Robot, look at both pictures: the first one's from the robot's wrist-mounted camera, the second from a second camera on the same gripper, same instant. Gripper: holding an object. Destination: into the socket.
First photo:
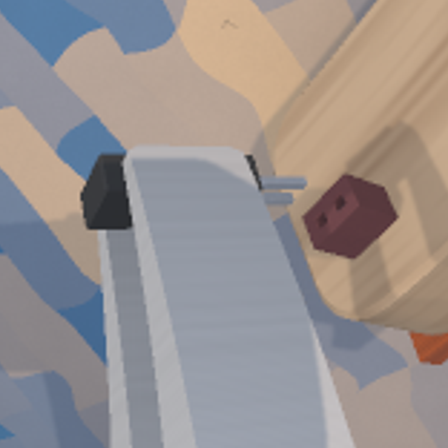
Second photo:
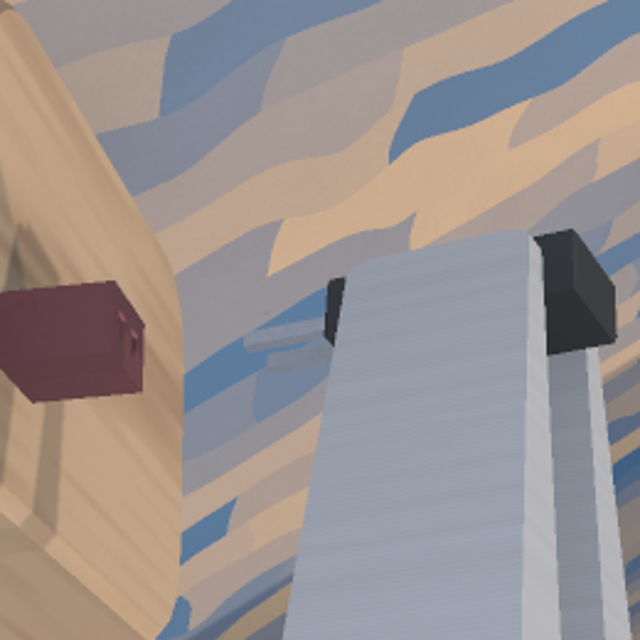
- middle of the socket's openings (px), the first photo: [329, 211]
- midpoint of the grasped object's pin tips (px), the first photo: [297, 191]
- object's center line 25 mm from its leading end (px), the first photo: [99, 192]
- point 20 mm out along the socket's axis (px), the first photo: [212, 176]
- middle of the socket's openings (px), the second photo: [129, 337]
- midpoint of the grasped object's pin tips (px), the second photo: [259, 353]
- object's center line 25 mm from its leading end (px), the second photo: [585, 288]
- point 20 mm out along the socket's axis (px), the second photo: [407, 309]
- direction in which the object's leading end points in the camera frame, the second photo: [-0.92, 0.25, 0.30]
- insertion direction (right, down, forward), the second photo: [-0.99, 0.11, 0.04]
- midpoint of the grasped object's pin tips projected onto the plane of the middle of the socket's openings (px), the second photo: [137, 365]
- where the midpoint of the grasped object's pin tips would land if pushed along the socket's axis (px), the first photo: [346, 206]
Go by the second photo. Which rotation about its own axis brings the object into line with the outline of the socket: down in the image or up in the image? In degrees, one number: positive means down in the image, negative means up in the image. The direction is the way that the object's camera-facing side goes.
+9
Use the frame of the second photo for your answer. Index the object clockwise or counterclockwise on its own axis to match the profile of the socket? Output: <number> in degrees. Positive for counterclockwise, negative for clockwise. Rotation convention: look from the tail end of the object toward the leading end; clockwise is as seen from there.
+9
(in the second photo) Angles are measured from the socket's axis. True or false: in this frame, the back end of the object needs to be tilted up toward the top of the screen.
False
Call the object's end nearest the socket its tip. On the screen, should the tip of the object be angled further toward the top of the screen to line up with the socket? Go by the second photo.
Yes
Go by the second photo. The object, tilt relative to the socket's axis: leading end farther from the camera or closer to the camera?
farther
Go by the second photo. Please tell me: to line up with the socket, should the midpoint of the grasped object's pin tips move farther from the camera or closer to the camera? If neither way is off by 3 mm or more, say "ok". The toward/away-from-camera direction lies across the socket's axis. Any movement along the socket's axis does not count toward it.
ok
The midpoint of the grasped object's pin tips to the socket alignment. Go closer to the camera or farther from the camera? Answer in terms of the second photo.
closer
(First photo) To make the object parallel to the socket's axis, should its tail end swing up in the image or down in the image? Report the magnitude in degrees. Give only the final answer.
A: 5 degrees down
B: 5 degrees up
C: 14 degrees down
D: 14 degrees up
D
